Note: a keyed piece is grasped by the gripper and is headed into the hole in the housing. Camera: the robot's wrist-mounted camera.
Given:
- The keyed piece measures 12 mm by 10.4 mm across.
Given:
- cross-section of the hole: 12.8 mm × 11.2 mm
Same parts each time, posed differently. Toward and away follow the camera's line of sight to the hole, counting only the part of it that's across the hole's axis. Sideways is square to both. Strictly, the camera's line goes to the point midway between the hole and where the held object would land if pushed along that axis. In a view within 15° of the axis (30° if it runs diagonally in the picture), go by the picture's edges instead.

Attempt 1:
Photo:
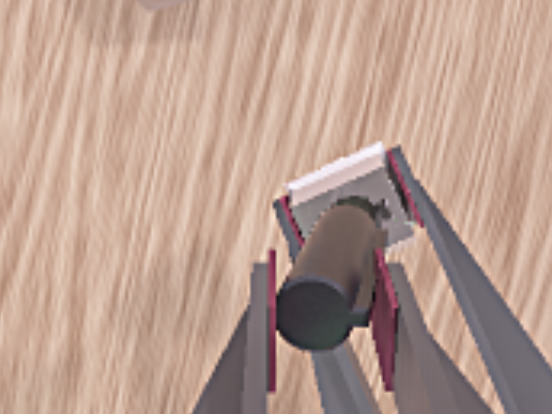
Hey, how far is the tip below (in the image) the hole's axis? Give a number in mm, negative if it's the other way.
-5
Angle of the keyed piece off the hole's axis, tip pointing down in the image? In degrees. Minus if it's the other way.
-3
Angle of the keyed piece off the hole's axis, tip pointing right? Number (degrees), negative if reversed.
7
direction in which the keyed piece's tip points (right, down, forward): [0.20, -0.12, 0.97]

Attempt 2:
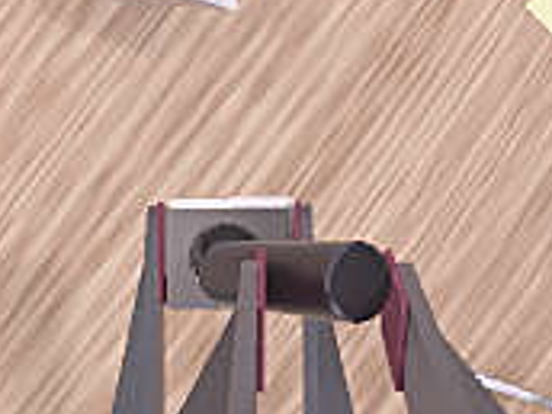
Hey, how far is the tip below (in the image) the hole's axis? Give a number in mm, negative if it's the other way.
2
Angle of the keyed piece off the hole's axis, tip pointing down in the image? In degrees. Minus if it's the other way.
2
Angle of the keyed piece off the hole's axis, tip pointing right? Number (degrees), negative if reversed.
-30
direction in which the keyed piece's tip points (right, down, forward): [-0.49, 0.14, 0.86]

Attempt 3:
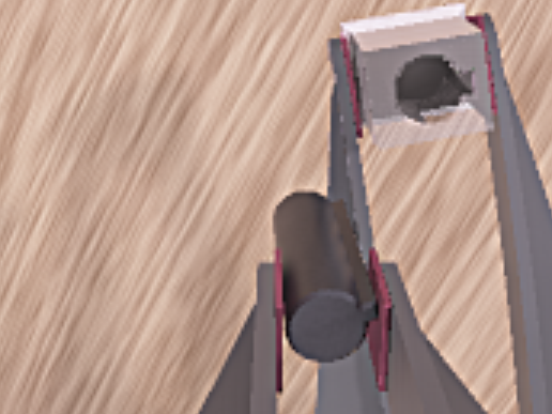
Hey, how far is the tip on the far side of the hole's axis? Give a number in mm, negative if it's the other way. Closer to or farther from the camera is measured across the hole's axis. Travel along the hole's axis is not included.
11
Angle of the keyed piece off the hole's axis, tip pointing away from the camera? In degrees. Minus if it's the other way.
-1
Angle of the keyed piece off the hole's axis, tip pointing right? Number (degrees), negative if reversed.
-2
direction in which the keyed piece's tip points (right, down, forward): [-0.03, -0.24, 0.97]

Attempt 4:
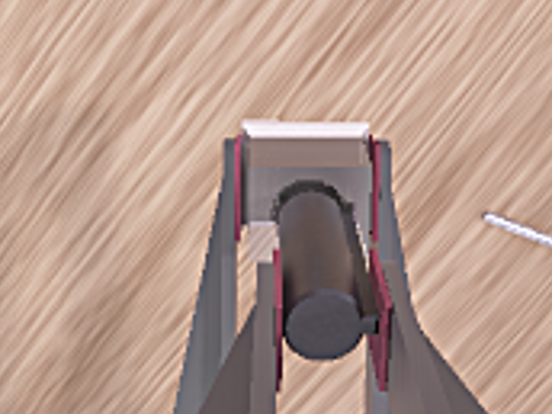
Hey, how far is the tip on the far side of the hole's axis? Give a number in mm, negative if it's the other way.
0
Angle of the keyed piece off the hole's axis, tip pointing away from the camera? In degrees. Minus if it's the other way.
0
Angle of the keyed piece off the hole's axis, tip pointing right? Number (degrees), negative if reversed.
0
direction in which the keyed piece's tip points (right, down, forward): [0.01, -0.23, 0.97]

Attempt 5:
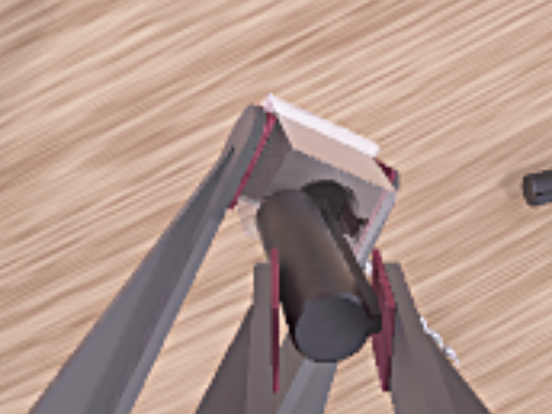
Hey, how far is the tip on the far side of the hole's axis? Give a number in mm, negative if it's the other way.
-3
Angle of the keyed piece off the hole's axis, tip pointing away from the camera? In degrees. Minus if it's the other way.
2
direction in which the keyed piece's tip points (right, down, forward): [-0.12, -0.25, 0.96]

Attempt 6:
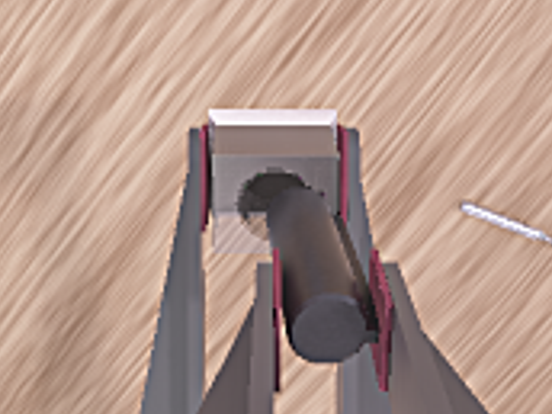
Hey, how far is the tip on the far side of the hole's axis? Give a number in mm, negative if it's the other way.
2
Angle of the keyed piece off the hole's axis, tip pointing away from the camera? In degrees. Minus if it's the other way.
-2
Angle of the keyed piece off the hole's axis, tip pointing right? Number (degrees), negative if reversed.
-3
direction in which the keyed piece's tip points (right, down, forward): [-0.07, -0.27, 0.96]

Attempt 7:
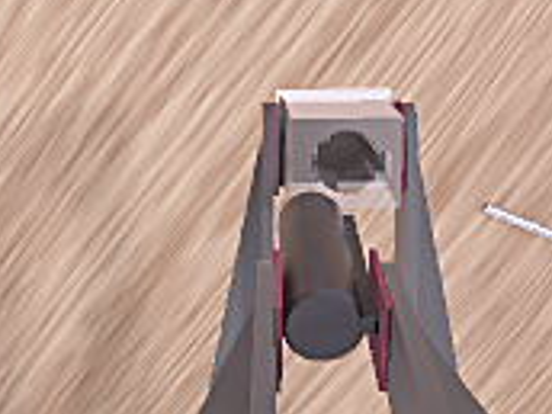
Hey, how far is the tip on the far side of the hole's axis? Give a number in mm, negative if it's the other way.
2
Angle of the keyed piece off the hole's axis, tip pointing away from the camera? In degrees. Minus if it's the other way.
-3
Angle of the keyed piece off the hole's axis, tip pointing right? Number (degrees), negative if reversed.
3
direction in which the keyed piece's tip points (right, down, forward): [0.01, -0.23, 0.97]

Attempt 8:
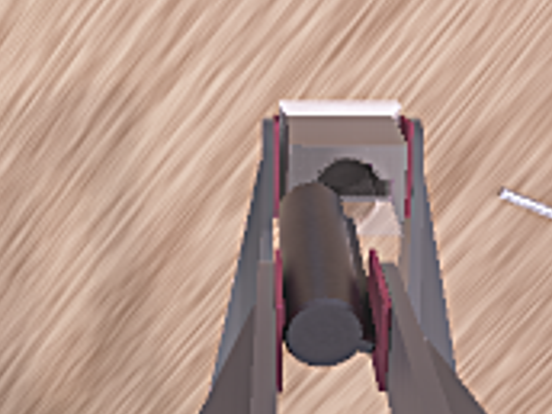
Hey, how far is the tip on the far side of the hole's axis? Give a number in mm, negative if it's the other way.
-2
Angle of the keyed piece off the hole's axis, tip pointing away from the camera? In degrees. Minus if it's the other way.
-3
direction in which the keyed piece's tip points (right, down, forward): [0.00, -0.30, 0.95]
